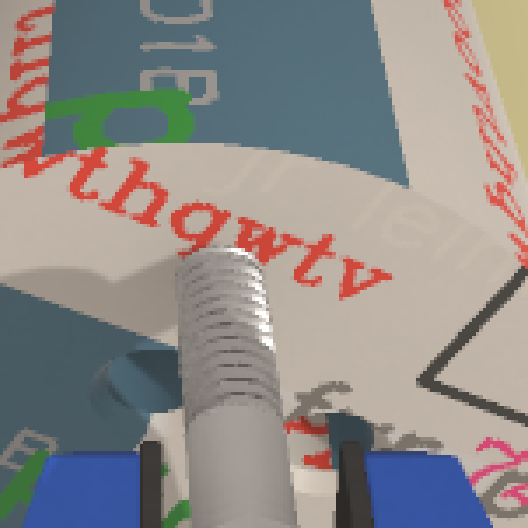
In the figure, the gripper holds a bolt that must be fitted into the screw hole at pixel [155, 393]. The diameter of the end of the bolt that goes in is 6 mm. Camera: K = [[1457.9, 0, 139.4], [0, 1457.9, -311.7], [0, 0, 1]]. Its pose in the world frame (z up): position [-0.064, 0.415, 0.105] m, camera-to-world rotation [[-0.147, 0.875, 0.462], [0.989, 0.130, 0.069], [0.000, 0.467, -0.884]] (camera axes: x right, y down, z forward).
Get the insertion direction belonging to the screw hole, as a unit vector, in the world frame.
[0.00, 0.00, -1.00]
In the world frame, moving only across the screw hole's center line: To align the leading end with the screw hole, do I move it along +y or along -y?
-y
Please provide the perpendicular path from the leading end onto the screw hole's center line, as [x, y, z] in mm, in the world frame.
[12.5, -2.2, 0.0]
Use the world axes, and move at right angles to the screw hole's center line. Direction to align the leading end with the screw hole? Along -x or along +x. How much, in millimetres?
12.5 mm +x
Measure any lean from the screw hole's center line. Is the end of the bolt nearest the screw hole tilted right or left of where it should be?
left
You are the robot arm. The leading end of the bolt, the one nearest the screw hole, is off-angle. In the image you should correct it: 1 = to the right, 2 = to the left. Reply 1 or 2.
1
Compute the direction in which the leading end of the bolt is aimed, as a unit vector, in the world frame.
[0.02, -0.03, -1.00]
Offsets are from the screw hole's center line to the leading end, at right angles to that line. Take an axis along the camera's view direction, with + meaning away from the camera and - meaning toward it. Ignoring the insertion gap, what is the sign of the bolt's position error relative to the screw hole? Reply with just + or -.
-
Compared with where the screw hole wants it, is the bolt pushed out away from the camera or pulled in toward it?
Pulled in
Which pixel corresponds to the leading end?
[219, 274]
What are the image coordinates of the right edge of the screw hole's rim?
[206, 392]
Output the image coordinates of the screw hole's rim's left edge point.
[105, 395]
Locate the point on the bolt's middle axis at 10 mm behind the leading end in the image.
[233, 413]
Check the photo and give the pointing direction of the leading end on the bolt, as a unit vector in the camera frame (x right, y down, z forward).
[-0.03, -0.46, 0.89]
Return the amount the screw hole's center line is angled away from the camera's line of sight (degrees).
54
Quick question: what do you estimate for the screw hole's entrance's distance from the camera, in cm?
11.1 cm
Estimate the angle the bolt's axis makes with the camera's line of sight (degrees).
49
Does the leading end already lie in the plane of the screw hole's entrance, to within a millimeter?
yes
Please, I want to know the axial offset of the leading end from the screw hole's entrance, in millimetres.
0.2
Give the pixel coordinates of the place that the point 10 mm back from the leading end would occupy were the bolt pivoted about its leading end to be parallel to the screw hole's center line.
[227, 415]
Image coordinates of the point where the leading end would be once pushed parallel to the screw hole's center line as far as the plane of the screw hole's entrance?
[219, 271]
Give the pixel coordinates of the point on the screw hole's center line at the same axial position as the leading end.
[155, 396]
